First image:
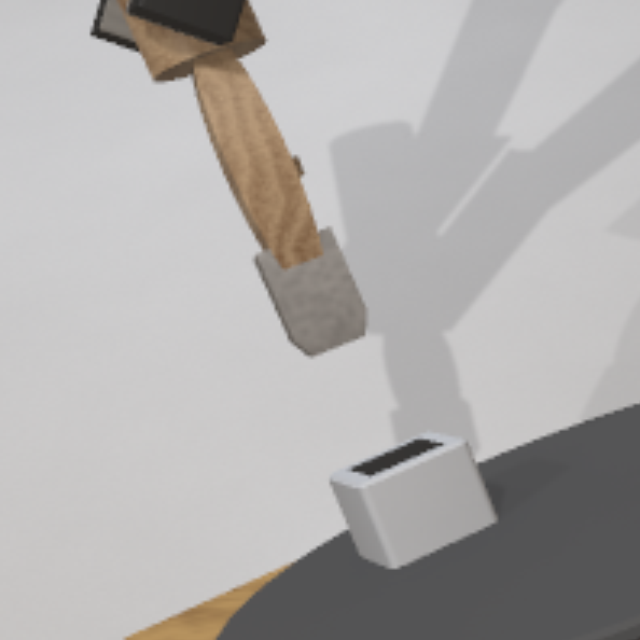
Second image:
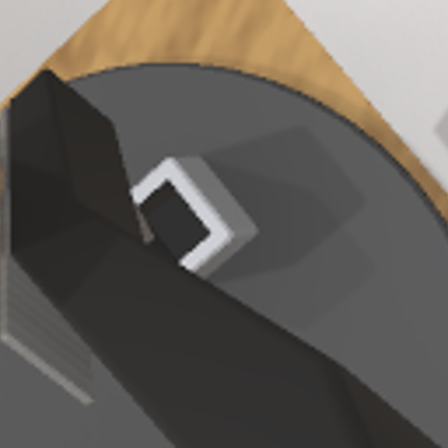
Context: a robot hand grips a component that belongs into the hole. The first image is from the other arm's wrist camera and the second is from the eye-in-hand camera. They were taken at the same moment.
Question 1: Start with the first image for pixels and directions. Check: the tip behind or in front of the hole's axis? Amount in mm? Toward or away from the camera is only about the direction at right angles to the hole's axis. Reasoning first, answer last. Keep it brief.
The first image: tip at [337, 347], hole at [395, 456]
The second image: tip at [115, 225], hole at [164, 228]
Let g be the gap along the axis, d the offset away from the first image's camera, and s the offset to the right in the first image
s ≈ -1.3 mm
In the first image it looks 12.6 mm out along the axis: 0.98 g + 0.19 d = 12.6
In the second image it looks 5.4 mm out along the axis: 0.37 g - 0.9 d - 0.25 s = 5.4
Solving: g = 12.9 mm, d = -0.3 mm
Answer: in front, 0.3 mm
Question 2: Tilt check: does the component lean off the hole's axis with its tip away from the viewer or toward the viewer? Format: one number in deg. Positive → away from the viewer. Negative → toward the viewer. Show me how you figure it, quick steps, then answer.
If it were straight, the component would be seen about 83° from end-on
It's seen about 89° from end-on
Its rear end leans 89 - 83 = 6° away from the viewer, so its tip points toward the viewer
Answer: -6
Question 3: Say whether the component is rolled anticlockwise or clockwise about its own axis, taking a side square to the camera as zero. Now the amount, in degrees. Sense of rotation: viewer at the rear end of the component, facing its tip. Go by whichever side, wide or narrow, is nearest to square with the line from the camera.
anticlockwise, 5 degrees
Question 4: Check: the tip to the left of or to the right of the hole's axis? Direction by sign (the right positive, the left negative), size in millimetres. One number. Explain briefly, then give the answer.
Tip at [337, 347], hole at [395, 456]
Gap along the axis ≈ 12.9 mm
Pushed straight in, it lands at [383, 461]
Its miss has a component of 13.1 px to the left
Scale that way ≈ 9.88 px/mm
Offset = 13.1 / 9.88 = 1.3 mm
Answer: -1.3
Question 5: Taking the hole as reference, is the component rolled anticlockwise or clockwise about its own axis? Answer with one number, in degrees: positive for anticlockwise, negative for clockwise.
-9
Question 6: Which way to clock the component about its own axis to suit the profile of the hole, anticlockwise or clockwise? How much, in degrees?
anticlockwise, 9 degrees
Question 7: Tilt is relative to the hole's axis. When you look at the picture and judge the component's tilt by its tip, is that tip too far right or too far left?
The tip is too far right.
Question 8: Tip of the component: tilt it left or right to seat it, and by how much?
Left by 2°
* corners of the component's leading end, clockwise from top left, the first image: [310, 357], [360, 337], [365, 336], [313, 356]
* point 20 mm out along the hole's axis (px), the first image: [323, 277]
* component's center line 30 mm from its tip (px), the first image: [214, 69]
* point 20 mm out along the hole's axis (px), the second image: [97, 239]
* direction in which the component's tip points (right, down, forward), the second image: [0.37, 0.08, 0.92]
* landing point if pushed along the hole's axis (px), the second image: [157, 219]
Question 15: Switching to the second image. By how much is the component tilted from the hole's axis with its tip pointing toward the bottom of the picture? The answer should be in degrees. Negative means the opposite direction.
4
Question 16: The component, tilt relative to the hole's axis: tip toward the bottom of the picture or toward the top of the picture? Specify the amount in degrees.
down, 4 degrees
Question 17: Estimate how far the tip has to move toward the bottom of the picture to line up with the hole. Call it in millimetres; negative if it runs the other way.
1.2
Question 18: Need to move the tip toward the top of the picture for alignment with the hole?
no
